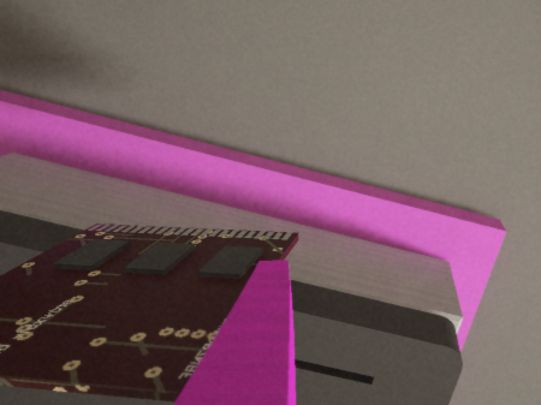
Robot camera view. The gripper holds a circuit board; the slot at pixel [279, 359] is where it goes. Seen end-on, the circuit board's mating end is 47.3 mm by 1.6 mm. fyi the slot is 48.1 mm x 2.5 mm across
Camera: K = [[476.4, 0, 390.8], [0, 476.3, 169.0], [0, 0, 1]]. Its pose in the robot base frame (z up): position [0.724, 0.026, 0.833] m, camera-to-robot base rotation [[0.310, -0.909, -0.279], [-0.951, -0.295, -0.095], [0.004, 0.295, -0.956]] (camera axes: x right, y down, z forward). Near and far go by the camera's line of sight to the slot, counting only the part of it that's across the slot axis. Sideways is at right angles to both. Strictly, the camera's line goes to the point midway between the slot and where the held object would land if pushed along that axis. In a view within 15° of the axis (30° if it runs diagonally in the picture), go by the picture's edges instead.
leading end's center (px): (195, 231)
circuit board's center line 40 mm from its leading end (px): (49, 345)
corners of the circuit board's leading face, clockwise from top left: (98, 223), (297, 232), (298, 239), (100, 229)
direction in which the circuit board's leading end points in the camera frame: [0.12, -0.28, 0.95]
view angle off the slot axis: 40 degrees
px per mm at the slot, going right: 4.0
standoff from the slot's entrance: 3.2 mm
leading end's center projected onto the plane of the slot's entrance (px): (201, 225)
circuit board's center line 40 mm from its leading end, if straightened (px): (85, 350)
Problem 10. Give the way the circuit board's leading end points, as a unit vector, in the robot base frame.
[0.03, -0.13, -0.99]
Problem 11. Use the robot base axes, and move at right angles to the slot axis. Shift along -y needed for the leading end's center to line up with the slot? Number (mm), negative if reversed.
25.8
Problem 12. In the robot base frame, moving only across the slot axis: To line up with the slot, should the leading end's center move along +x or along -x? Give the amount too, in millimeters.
-x, 30.0 mm
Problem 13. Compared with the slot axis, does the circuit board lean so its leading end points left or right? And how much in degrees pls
right, 7 degrees
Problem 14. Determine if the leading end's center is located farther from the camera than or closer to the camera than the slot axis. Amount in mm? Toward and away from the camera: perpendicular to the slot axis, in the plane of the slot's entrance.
closer, 24.3 mm
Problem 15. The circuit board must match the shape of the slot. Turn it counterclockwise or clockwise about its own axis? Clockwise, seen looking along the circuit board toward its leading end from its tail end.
clockwise
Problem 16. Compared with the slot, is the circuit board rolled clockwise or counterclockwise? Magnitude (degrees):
counterclockwise, 16 degrees
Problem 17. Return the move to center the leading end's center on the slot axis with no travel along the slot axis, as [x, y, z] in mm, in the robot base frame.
[-30.0, -25.8, 0.0]
